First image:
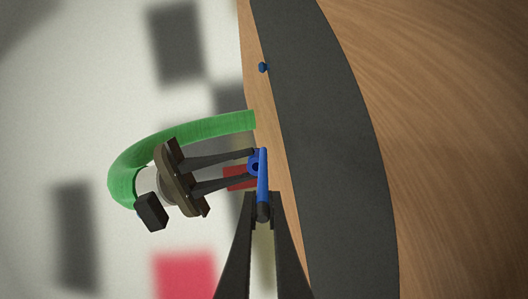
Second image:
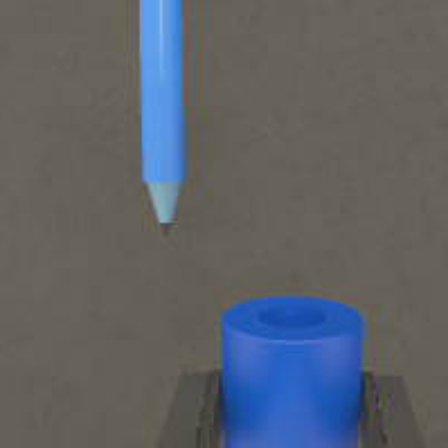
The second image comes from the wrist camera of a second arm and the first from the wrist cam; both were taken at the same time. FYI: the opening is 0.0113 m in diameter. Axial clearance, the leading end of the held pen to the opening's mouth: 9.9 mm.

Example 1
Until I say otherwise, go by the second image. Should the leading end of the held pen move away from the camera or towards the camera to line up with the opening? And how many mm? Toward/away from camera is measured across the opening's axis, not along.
towards, 17.8 mm
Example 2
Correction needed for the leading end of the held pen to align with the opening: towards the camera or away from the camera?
towards
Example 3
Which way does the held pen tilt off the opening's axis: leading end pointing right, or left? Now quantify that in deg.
right, 1°
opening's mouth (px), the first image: (256, 166)
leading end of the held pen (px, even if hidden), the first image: (263, 147)
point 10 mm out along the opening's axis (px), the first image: (256, 170)
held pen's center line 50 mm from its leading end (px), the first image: (263, 165)
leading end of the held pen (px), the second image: (166, 235)
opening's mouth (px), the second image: (292, 316)
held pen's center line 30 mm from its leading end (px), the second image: (161, 71)
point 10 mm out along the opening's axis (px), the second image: (293, 258)
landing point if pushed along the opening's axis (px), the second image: (167, 287)
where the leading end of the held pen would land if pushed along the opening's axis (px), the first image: (263, 144)
